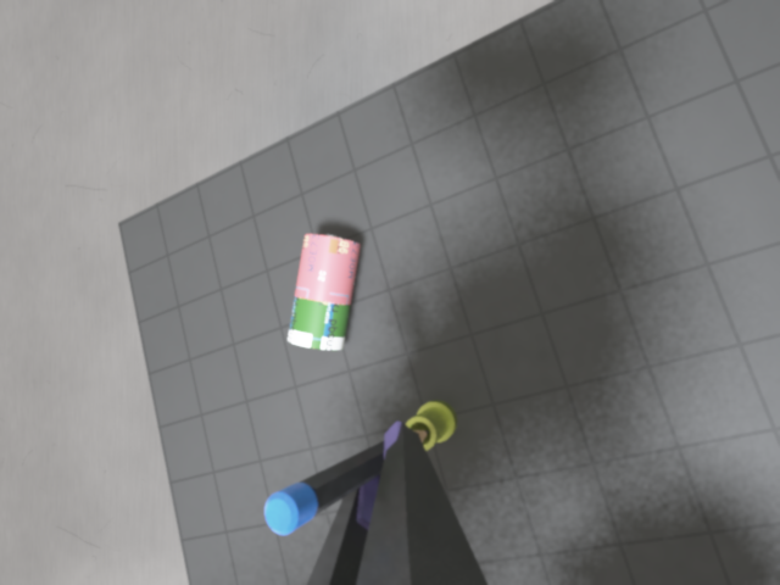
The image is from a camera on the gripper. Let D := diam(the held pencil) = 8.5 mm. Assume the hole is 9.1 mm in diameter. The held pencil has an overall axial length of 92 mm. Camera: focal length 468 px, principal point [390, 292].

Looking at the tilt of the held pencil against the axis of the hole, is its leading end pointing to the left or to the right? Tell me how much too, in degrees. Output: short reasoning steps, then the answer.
Leading end at [427, 431]
50 mm back along its center line: [368, 464]
If it were straight, that would be at [377, 471]
The difference has a component of 9.1 px to the left
At about 3.24 px/mm, that's 9.1 / 3.24 = 2.8 mm
Its back end leans asin(2.8 / 50) = 3° that way, so its leading end points to the right
Answer: Right, 3 degrees
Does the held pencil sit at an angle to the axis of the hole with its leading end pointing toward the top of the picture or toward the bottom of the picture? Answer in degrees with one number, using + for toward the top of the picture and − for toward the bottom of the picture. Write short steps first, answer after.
Leading end at [427, 431]
50 mm back along its center line: [368, 464]
If it were straight, that would be at [377, 471]
The difference has a component of 5.6 px toward the top of the picture
At about 3.55 px/mm, that's 5.6 / 3.55 = 1.6 mm
Its back end leans asin(1.6 / 50) = 2° that way, so its leading end points toward the bottom of the picture
Answer: -2
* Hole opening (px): [419, 434]
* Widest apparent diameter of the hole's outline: 24 px
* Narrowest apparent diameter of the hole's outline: 22 px
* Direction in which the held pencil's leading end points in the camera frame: [0.41, 0.08, 0.91]
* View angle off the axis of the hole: 22 degrees
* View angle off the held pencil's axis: 23 degrees
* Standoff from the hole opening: 1.4 mm
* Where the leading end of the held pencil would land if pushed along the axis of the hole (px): [428, 431]
